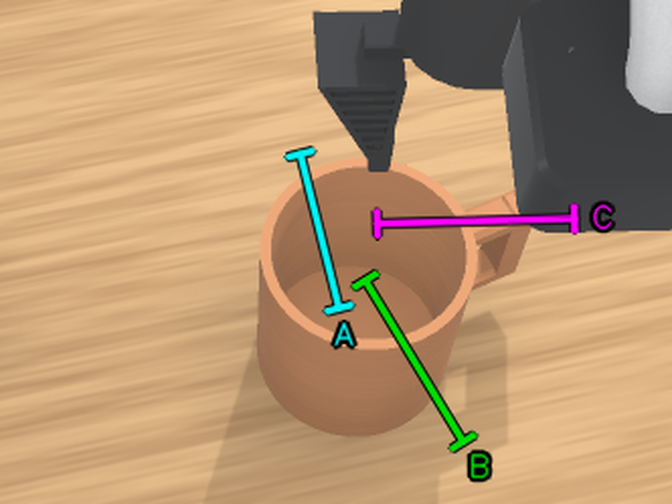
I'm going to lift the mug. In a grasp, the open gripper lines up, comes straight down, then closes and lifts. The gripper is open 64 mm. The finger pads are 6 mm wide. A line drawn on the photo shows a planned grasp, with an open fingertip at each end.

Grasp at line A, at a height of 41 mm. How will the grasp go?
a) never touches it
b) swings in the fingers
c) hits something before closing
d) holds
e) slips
d
